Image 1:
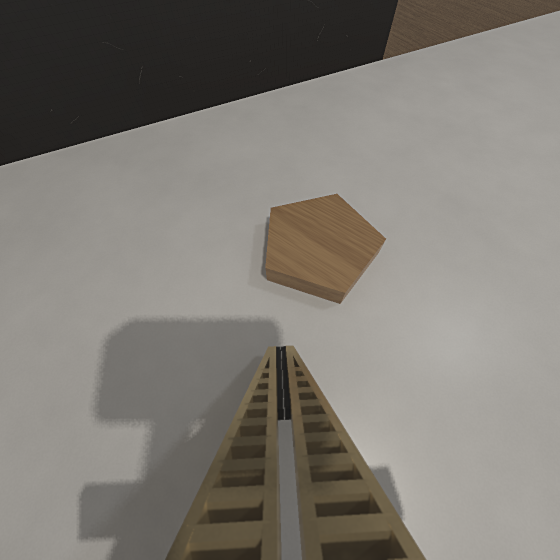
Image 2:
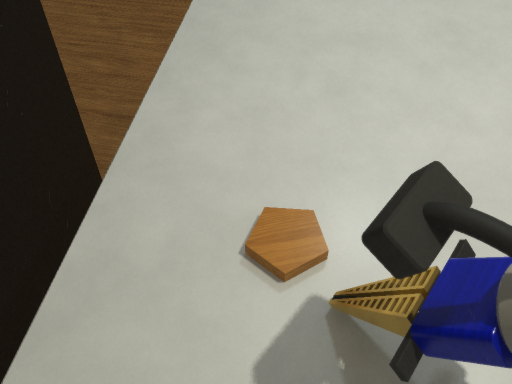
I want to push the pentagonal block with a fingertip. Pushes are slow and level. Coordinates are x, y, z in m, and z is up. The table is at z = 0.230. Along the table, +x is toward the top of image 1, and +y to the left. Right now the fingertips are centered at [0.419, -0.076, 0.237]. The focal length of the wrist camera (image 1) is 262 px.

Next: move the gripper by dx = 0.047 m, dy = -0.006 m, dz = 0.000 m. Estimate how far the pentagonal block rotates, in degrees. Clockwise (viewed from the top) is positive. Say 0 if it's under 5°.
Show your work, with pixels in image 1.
The push goes from [281, 351] to [291, 265].
In image 1, it goes mostly up.
The center of mass is at [319, 244].
The push's line passes left of the center of mass.
Pushing up, left of the center of mass, turns it clockwise.
Answer: 8
